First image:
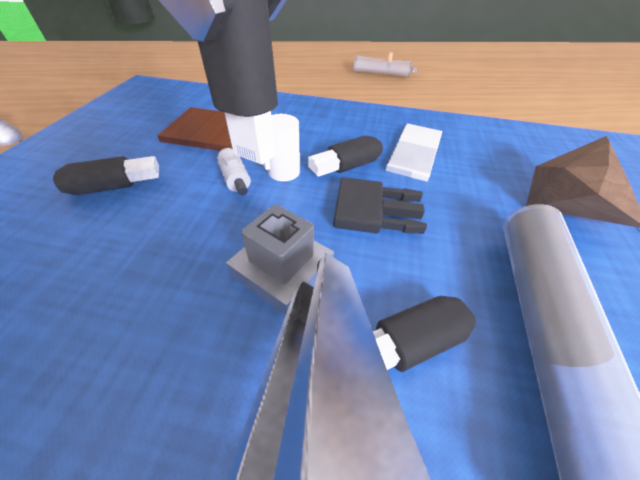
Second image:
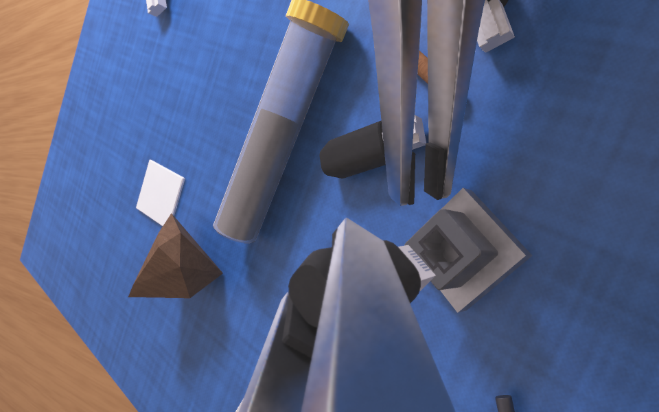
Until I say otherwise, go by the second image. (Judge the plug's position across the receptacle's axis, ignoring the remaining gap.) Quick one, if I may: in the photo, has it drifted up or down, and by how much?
Down, 5.6 mm

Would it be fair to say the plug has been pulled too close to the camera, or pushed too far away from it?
pulled

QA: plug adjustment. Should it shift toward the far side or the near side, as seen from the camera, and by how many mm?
Far side, 4.3 mm

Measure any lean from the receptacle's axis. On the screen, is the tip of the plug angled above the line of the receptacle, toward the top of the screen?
Yes
